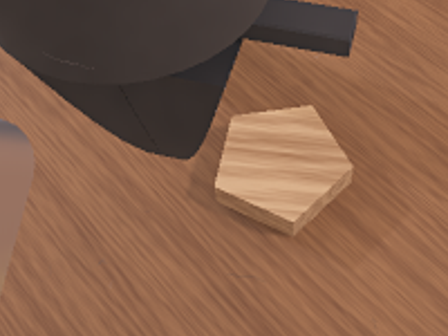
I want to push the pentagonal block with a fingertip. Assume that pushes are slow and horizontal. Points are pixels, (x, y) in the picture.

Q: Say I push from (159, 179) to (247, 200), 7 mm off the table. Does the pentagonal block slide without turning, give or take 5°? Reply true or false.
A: false
